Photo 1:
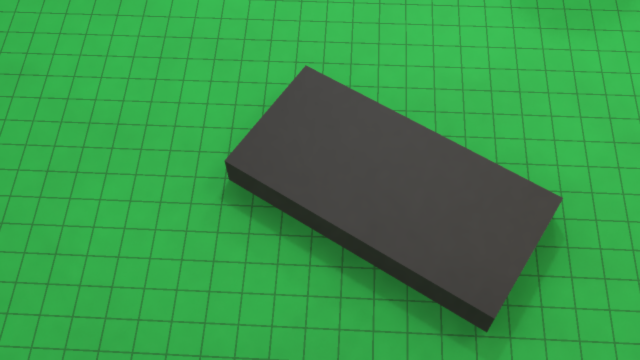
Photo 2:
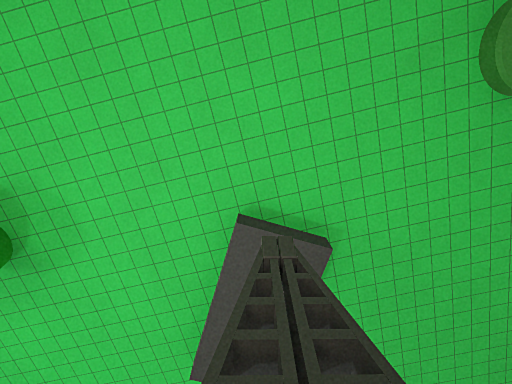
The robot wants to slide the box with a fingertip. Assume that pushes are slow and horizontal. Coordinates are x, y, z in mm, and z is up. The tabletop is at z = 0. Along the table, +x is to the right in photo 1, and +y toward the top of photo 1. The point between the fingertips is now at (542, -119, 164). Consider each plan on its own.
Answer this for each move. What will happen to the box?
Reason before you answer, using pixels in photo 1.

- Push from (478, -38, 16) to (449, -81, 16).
Center of mass: (389, 188)
Path: (510, 153) to (477, 206)
Looking along the push, its line passes 59 mm left of the center of mass.
Pushing on the left turns it clockwise.
Answer: It slides, and turns clockwise by about 15° (seen from above).

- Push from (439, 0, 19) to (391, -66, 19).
Center of mass: (389, 188)
Path: (451, 107) to (391, 185)
Looking along the push, its line passes 2 mm left of the center of mass.
That leaves almost no lever to turn it.
Answer: It slides along with almost no turn.

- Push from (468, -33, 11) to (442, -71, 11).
Center of mass: (389, 188)
Path: (494, 151) to (464, 197)
Looking along the push, its line passes 47 mm left of the center of mass.
Pushing on the left turns it clockwise.
Answer: It slides, and turns clockwise by about 15° (seen from above).

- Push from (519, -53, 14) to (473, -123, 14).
Center of mass: (389, 188)
Path: (570, 172) to (518, 263)
Looking along the push, its line passes 101 mm left of the center of mass.
Pushing on the left turns it clockwise.
Answer: It slides, and turns clockwise by about 20° (seen from above).

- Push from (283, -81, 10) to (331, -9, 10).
Center of mass: (389, 188)
Path: (237, 212) to (307, 126)
Looking along the push, its line passes 80 mm left of the center of mass.
Pushing on the left turns it clockwise.
Answer: It slides, and turns clockwise by about 30° (seen from above).

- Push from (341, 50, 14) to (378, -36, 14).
Center of mass: (389, 188)
Path: (320, 61) to (371, 153)
Looking along the push, its line passes 1 mm left of the center of mass.
The fingertip meets that side 57° from head-on, so it slides along it, and the force ends up right of the center of mass.
That turns it counterclockwise.
Answer: It slides, and turns counterclockwise by about 15° (seen from above).

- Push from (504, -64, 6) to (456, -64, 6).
Center of mass: (389, 188)
Path: (548, 190) to (481, 191)
Looking along the push, its line passes 1 mm right of the center of mass.
The fingertip meets that side 56° from head-on, so it slides along it, and the force ends up left of the center of mass.
That turns it clockwise.
Answer: It slides, and turns clockwise by about 10° (seen from above).

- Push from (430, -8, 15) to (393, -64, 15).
Center of mass: (389, 188)
Path: (440, 120) to (393, 186)
Looking along the push, its line passes 2 mm left of the center of mass.
That leaves almost no lever to turn it.
Answer: It slides along with almost no turn.
